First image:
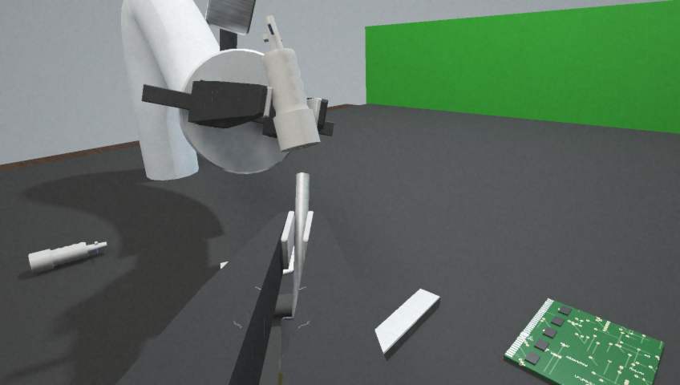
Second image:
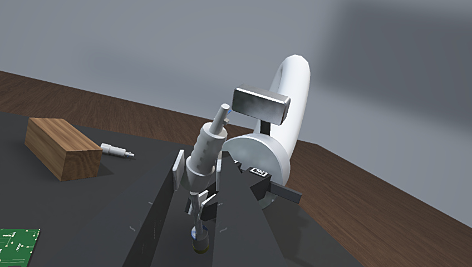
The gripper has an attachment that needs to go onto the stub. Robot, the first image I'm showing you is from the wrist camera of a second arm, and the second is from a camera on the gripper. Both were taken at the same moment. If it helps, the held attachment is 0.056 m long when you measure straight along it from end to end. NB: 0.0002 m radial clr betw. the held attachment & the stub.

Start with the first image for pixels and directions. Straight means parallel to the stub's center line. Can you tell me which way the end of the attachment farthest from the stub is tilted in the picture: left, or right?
Left

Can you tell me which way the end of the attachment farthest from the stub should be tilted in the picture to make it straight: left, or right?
Right

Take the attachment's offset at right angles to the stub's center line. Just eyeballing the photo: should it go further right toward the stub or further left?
It should go further right.

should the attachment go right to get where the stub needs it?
yes

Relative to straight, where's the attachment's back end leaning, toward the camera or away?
It's leaning toward the camera.

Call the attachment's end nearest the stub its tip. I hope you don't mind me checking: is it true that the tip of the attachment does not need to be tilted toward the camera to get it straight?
No
